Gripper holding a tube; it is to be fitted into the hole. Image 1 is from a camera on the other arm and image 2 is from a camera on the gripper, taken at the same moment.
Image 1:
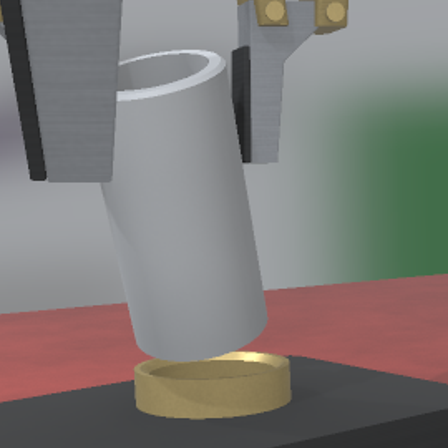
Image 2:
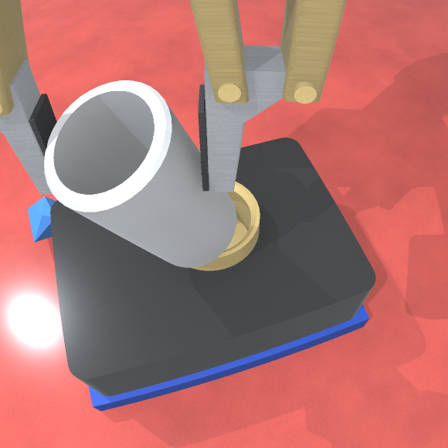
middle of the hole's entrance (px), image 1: [211, 364]
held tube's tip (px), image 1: [201, 326]
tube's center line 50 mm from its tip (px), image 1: [165, 142]
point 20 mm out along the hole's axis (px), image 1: [207, 290]
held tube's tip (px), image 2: [191, 222]
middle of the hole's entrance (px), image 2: [209, 214]
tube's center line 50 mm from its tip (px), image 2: [132, 168]
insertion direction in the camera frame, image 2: [0.04, 0.56, 0.83]
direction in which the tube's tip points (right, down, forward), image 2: [0.25, 0.26, 0.93]
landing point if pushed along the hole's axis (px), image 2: [194, 240]
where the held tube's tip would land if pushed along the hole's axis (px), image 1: [203, 374]
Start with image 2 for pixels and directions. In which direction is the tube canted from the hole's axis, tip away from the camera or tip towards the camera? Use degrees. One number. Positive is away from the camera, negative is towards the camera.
16
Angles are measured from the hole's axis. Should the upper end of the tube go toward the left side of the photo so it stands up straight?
No
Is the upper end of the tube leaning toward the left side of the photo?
Yes
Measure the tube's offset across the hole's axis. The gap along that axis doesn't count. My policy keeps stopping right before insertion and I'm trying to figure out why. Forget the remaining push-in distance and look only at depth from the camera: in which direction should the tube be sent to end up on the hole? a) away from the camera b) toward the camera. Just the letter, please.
a
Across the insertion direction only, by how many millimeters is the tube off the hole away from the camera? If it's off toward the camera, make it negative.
-11 mm
